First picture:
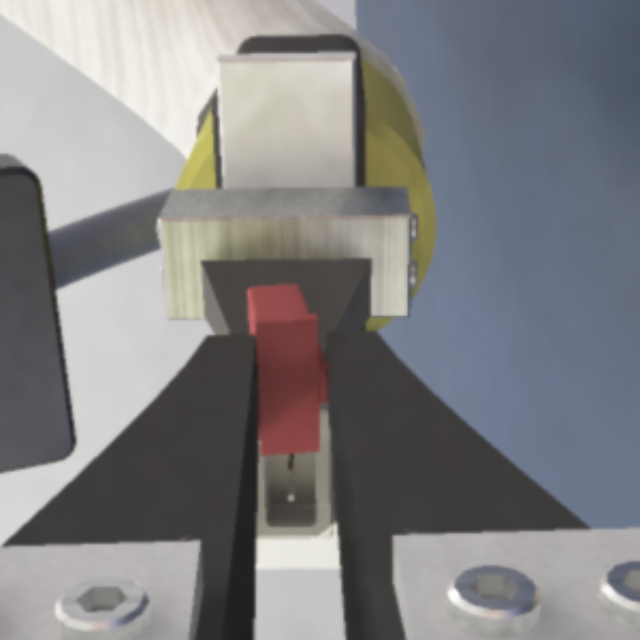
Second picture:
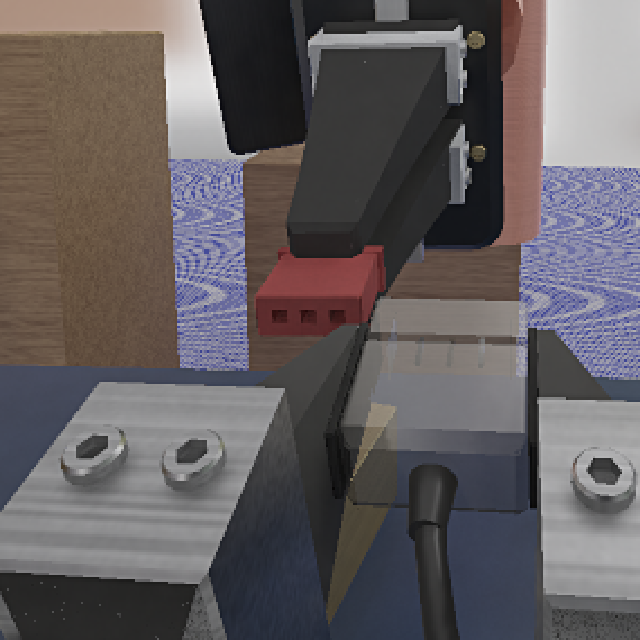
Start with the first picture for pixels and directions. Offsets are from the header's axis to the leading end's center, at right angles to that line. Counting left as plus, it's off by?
3.7 mm

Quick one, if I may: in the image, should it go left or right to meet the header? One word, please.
right

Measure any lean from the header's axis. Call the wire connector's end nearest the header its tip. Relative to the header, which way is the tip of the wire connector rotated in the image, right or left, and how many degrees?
Left, 8 degrees

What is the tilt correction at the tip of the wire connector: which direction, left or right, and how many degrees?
Right, 8°

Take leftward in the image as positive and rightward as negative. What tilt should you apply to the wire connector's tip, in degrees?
-8°

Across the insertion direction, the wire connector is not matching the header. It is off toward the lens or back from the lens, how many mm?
Toward the lens, 20.7 mm.

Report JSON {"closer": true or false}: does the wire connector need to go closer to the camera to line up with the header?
{"closer": false}

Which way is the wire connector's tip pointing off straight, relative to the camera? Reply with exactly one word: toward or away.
away
